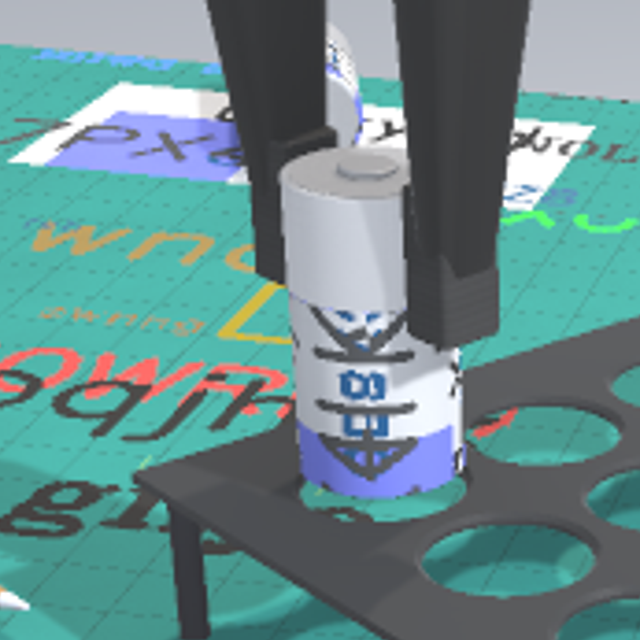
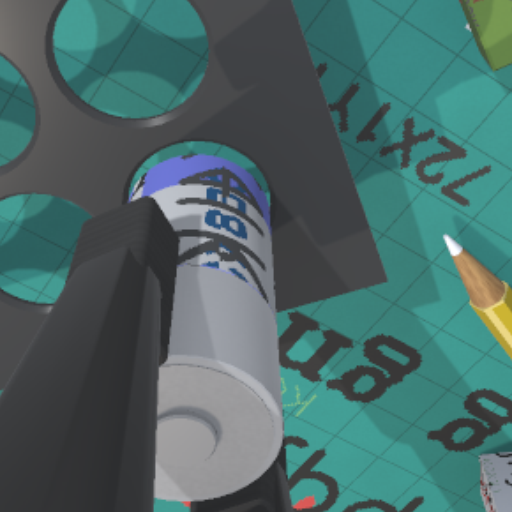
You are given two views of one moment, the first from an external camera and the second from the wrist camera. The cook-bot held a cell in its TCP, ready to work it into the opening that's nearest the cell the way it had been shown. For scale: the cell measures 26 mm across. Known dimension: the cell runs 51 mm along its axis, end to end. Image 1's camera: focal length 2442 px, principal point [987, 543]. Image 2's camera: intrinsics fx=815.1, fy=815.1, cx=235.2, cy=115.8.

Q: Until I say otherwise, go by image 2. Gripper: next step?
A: It's lined up and straight, so guide it straight in.
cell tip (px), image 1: [383, 464]
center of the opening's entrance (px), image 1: [383, 482]
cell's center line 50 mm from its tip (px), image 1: [367, 171]
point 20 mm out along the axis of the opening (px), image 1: [377, 369]
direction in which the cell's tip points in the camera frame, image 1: [-0.06, 0.89, 0.46]
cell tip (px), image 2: [198, 215]
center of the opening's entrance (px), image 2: [199, 206]
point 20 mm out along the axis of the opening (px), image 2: [194, 273]
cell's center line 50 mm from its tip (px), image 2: [182, 434]
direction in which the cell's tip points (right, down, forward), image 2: [0.00, -0.45, 0.89]
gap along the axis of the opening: 3.3 mm
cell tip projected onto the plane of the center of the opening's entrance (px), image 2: [199, 205]
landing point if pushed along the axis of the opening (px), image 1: [384, 482]
